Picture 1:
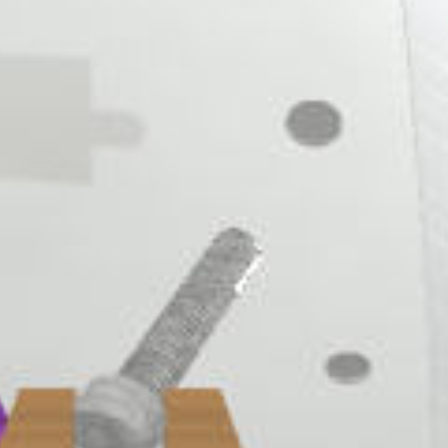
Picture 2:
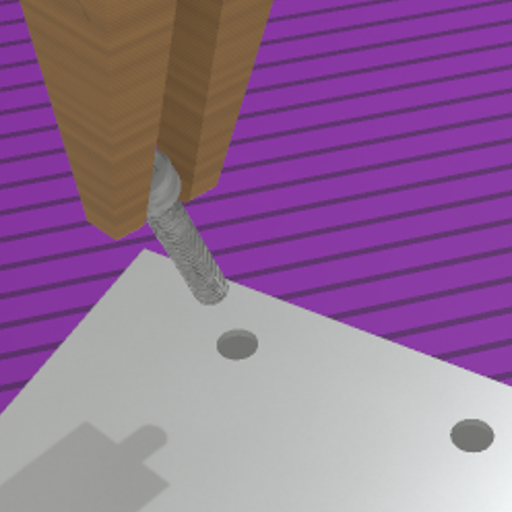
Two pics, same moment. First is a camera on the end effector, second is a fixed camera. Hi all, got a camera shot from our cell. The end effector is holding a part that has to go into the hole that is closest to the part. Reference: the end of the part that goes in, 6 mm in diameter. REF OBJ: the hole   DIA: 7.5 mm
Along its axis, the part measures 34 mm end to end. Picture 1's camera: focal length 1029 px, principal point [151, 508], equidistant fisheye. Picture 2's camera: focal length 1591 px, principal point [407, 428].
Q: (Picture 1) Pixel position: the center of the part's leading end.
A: [238, 247]
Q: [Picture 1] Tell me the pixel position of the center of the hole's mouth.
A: [314, 124]
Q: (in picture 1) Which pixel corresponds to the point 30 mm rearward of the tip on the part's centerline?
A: [125, 411]
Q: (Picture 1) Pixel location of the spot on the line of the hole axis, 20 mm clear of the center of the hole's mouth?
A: [313, 210]
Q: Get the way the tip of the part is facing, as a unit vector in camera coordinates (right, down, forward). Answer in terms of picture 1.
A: [0.43, -0.71, 0.55]
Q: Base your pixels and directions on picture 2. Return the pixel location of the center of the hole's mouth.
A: [237, 344]
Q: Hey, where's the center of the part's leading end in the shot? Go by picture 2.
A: [212, 291]
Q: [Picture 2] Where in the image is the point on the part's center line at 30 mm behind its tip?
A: [150, 189]
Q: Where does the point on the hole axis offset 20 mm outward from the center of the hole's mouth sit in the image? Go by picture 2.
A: [229, 264]
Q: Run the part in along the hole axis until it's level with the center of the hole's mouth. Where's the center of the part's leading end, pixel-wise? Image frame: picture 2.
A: [222, 383]
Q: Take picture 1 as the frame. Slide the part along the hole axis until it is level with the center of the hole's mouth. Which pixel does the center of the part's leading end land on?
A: [249, 144]
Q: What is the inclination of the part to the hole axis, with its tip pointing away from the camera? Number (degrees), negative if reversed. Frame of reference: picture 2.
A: 12
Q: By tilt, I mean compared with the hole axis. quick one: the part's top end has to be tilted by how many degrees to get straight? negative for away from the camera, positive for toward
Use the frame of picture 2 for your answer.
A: -12°
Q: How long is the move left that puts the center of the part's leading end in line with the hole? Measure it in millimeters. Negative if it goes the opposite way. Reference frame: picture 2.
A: -3
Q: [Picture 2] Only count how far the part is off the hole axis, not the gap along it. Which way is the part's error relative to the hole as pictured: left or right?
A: Left
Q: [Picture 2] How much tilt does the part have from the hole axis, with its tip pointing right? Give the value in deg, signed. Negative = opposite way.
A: 14
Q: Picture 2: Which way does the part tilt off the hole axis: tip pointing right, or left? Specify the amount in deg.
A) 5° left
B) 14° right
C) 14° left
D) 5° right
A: B
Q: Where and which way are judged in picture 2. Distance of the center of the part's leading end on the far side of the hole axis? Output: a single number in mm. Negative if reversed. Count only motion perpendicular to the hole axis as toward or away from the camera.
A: -9
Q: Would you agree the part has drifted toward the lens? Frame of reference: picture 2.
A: Yes
